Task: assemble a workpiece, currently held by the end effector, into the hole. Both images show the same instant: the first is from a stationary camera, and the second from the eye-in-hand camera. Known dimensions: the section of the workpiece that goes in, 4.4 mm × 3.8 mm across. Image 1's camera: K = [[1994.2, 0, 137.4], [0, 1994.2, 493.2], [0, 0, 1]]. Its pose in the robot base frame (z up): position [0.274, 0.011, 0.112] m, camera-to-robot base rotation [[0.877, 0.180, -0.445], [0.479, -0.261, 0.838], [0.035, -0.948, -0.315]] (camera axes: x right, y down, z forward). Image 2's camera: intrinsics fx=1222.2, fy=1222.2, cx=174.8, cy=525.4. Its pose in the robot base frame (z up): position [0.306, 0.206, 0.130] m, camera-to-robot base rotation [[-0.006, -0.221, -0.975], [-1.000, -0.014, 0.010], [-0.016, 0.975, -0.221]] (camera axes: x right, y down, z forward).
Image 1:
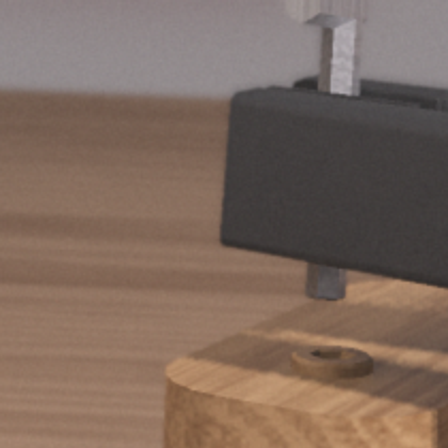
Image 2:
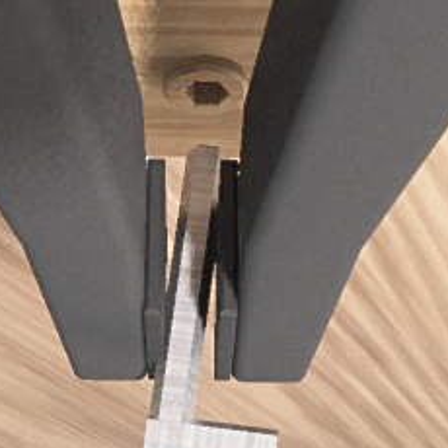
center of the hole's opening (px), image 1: x=332, y=354
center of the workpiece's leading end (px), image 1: x=324, y=298
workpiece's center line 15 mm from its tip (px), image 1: x=334, y=156
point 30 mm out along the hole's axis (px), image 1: x=351, y=71
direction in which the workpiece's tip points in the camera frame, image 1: [-0.05, 0.98, 0.19]
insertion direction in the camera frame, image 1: [-0.03, 0.95, 0.32]
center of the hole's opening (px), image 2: x=205, y=93
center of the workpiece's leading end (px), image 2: x=208, y=153
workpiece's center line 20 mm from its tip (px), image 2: x=182, y=338
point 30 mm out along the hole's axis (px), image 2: x=202, y=370
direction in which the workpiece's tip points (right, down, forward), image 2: [0.14, -0.98, 0.17]
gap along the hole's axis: 6.0 mm
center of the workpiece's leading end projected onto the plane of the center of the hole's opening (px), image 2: x=209, y=100
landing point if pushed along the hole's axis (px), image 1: x=321, y=353
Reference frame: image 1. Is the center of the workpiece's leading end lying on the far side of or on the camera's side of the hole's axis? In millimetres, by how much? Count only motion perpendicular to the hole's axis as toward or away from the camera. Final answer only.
0.1 mm to the far side
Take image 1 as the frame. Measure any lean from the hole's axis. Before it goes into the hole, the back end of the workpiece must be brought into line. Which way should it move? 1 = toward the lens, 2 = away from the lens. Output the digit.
1
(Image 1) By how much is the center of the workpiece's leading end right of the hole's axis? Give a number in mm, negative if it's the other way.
-1.2
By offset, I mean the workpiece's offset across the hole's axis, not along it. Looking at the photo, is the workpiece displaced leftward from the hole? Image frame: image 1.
Yes
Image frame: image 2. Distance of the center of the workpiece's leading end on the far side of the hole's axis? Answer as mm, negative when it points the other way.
+1.2
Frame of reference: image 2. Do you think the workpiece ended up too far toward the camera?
No
